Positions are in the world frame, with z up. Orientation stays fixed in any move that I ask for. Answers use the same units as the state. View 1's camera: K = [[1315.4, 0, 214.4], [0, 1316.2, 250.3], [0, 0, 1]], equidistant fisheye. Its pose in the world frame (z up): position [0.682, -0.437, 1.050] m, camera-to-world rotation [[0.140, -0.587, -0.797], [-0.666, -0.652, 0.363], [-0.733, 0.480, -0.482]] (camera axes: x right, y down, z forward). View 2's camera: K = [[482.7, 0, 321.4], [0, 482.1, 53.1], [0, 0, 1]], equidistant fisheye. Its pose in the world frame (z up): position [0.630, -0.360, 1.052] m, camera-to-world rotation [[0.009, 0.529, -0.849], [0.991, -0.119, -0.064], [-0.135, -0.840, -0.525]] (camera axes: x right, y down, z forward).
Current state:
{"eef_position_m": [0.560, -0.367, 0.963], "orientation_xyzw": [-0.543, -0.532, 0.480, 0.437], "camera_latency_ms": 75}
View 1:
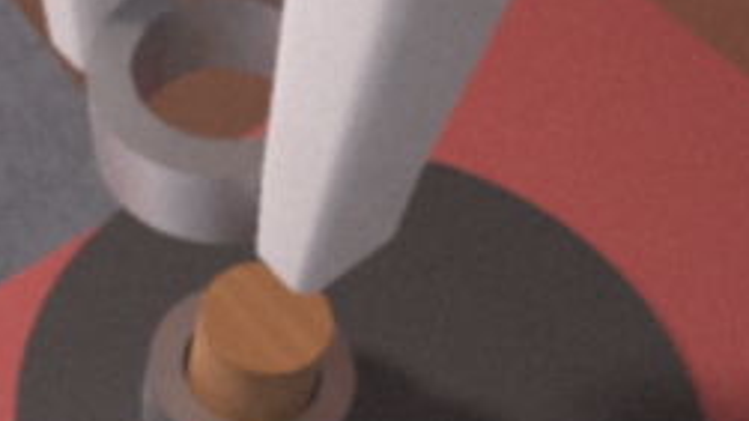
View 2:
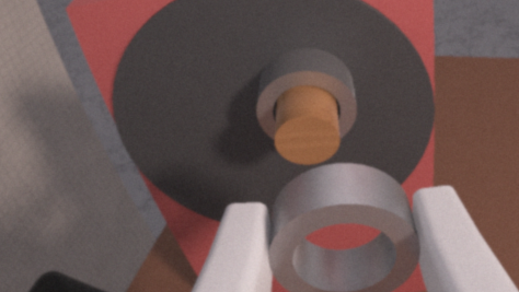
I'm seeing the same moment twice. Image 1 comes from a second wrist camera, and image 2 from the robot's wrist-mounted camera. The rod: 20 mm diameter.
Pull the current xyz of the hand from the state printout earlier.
[0.560, -0.367, 0.963]
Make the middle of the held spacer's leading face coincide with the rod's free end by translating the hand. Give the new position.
[0.523, -0.377, 0.956]
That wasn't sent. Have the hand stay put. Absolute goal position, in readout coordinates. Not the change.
[0.560, -0.367, 0.963]
